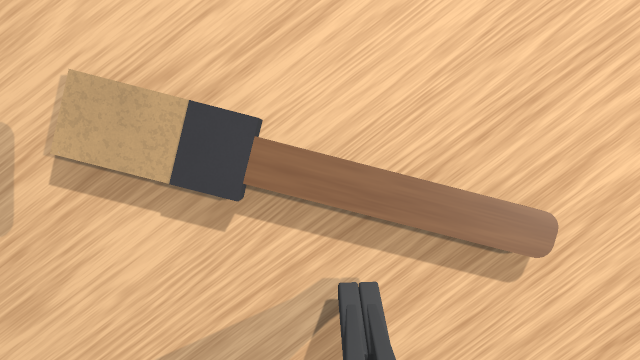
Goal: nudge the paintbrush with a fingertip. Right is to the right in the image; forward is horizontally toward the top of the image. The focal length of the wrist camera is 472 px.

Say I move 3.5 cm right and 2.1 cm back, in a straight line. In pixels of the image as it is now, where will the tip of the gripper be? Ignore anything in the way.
(448, 344)

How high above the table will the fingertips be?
0.7 cm

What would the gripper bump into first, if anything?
Nothing
